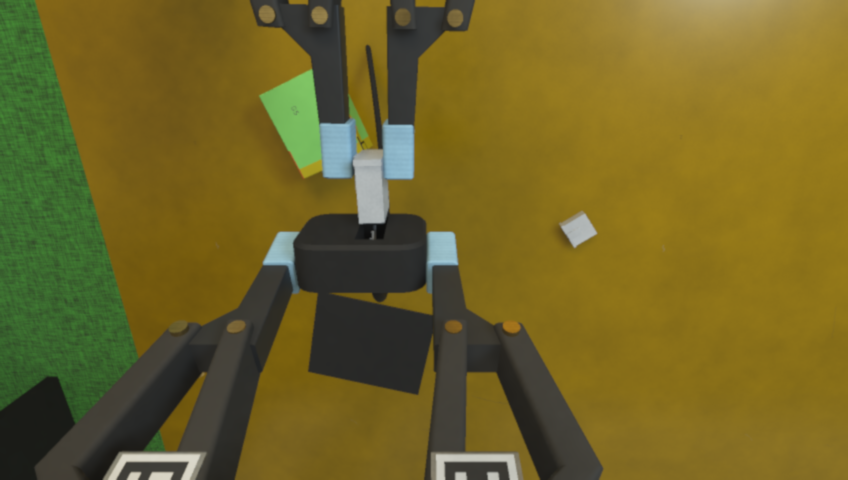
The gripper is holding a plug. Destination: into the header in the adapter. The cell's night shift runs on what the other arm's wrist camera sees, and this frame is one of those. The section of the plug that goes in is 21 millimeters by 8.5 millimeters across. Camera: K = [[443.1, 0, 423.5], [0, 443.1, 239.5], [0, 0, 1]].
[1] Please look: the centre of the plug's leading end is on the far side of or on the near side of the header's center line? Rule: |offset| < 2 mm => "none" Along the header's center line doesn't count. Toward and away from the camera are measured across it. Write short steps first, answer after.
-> Leading end at (375, 214), header at (372, 227)
Gap along the axis ≈ 0.7 mm
Pushed straight in, it lands at (375, 216)
Its miss has a component of 10.4 px to the far side
Scale that way ≈ 0.98 px/mm
Offset = 10.4 / 0.98 = 10.6 mm
So: Far side

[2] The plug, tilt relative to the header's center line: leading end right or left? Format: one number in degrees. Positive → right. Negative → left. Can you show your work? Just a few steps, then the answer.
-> Leading end at (375, 214)
20 mm back along its center line: (371, 159)
If it were straight, that would be at (372, 159)
The difference has a component of 1.4 px left
At about 2.94 px/mm, that's 1.4 / 2.94 = 0.5 mm
Its back end leans asin(0.5 / 20) = 1° that way, so its leading end points right
So: +1

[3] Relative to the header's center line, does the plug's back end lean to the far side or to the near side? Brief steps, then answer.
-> Leading end at (375, 214)
20 mm back along its center line: (371, 159)
If it were straight, that would be at (372, 159)
The difference has a component of 0.6 px to the far side
At about 0.61 px/mm, that's 0.6 / 0.61 = 1.0 mm
Its back end leans asin(1.0 / 20) = 3° that way, so its leading end points to the near side
So: Far side

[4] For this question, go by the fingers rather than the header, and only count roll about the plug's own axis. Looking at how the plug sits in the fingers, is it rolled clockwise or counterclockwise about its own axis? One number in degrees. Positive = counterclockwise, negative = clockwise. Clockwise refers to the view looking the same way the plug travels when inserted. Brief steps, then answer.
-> Across its leading end, its midline runs from (363, 215) to (386, 214)
Square in the fingers, that would run from (363, 215) to (387, 214)
So it's rolled about 0°
So: 0

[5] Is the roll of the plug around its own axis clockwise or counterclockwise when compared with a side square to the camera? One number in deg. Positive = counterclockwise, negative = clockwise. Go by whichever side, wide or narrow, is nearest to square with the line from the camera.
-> -7

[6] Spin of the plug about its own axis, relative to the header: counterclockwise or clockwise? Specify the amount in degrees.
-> 0°

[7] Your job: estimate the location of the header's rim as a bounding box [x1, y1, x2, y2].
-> [354, 216, 388, 239]

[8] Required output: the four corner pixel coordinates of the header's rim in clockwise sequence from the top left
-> (363, 216), (388, 216), (383, 239), (354, 239)

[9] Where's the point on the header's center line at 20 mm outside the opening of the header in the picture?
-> (369, 168)

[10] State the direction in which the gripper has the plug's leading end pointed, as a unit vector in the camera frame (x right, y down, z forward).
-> [0.03, 0.94, 0.34]
